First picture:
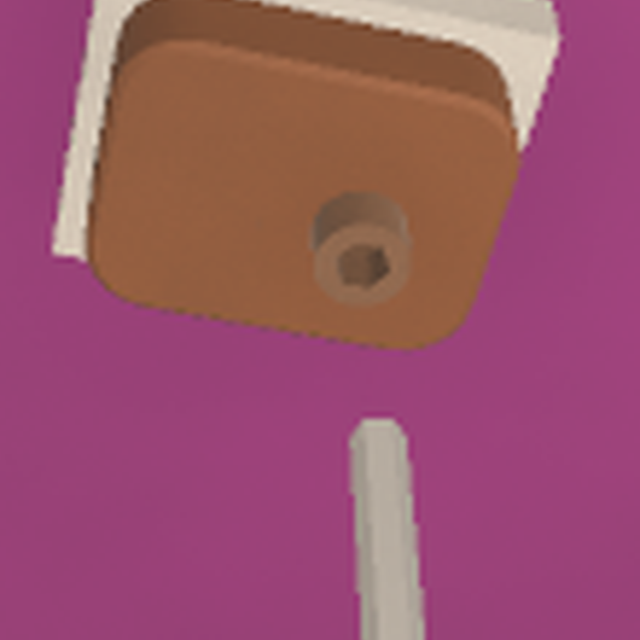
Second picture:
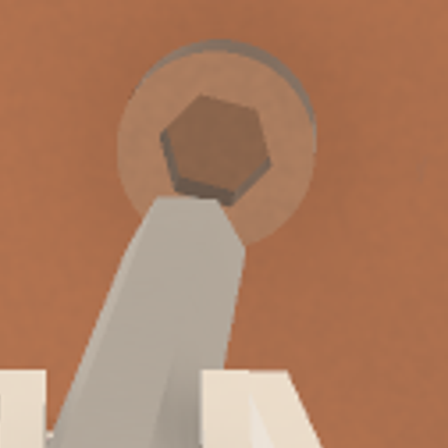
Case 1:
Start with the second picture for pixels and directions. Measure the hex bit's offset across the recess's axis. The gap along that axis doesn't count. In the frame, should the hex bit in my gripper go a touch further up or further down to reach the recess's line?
up

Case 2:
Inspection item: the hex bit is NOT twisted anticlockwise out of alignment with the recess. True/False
False
